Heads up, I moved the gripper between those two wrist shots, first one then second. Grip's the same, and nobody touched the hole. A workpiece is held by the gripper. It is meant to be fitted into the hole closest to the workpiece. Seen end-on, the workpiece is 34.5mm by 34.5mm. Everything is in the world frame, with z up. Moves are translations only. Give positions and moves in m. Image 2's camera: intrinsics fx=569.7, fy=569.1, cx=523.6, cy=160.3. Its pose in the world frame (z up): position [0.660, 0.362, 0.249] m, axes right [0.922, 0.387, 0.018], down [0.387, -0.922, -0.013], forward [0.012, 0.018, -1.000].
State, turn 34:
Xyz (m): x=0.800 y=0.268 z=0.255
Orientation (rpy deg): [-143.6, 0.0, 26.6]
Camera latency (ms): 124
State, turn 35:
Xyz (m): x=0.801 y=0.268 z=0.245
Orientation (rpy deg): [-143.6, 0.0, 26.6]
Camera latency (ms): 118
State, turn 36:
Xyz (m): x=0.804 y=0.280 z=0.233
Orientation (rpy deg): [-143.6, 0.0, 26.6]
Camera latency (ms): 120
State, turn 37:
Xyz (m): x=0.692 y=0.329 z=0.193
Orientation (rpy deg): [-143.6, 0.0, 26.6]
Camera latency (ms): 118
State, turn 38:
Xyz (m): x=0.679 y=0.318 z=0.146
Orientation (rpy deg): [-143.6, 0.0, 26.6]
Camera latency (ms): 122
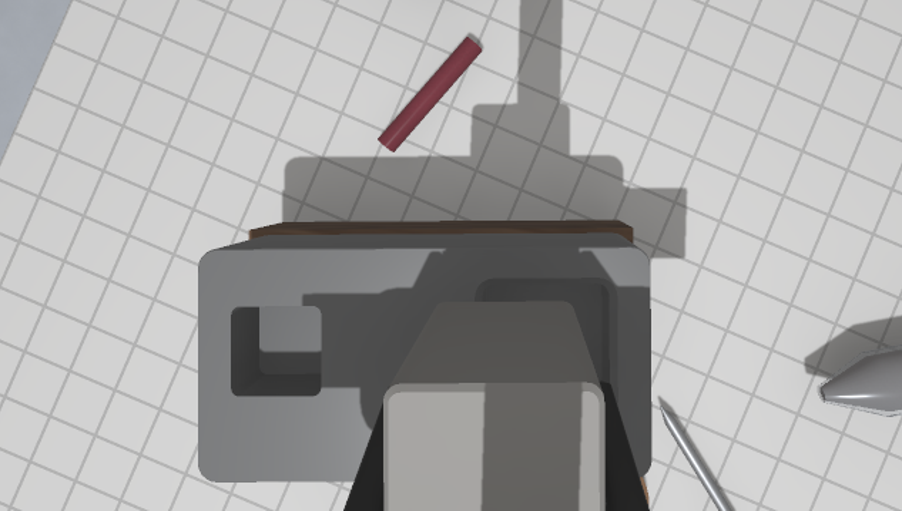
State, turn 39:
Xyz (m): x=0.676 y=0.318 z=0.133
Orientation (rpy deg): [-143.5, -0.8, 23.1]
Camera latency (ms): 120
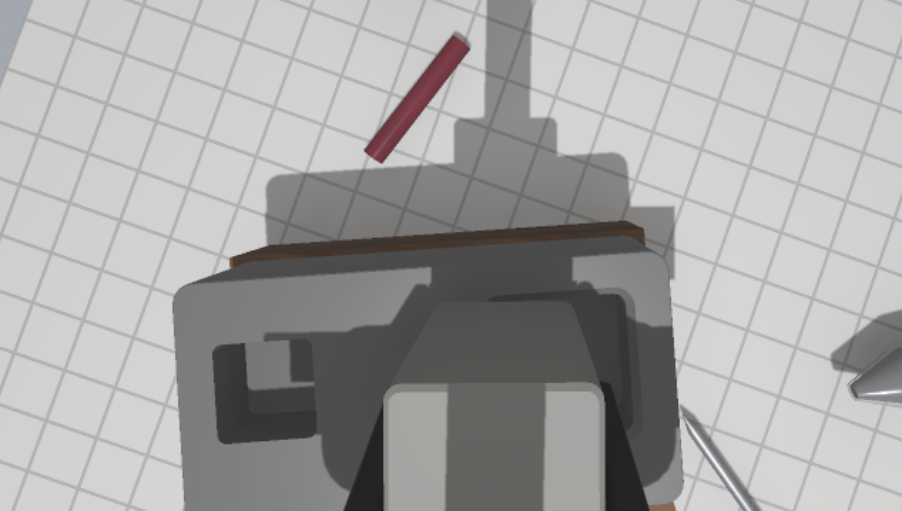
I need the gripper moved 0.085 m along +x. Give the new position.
x=0.761 y=0.318 z=0.133

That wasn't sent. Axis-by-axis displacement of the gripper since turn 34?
x=-0.124 y=0.050 z=-0.122

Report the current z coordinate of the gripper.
0.133
